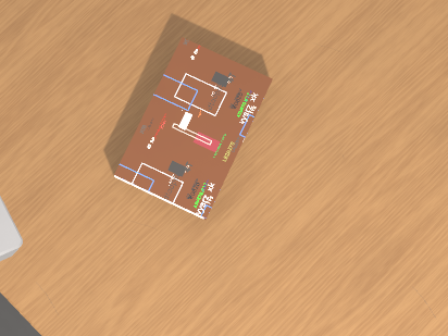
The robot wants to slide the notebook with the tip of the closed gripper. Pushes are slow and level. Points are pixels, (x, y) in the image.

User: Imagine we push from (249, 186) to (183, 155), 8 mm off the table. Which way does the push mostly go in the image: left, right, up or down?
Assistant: left

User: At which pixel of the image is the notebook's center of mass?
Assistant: (193, 128)

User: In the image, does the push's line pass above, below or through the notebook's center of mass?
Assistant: Below it

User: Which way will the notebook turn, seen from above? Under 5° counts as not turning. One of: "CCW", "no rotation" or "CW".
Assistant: CW
